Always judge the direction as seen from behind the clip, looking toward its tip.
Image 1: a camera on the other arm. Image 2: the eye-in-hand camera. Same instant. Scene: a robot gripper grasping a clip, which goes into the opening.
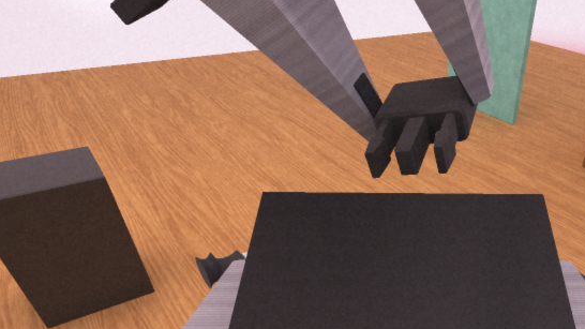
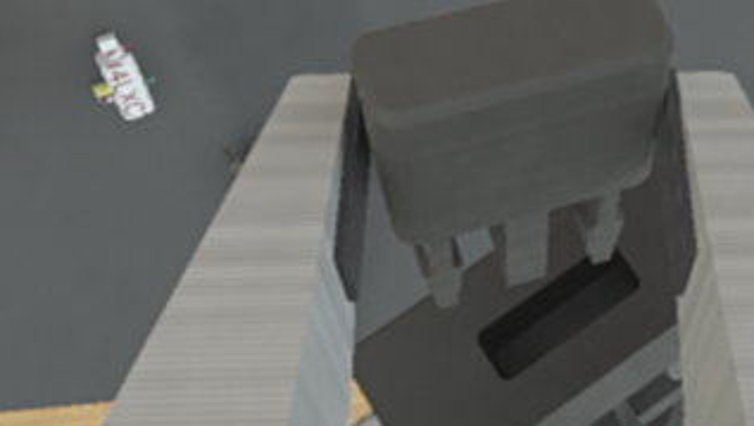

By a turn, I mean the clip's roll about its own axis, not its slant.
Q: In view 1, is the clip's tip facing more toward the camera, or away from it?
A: Toward
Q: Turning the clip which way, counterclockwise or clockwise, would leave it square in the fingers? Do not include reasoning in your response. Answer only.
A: Clockwise
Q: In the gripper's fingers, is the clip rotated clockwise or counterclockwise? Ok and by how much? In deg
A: Counterclockwise, 17 deg
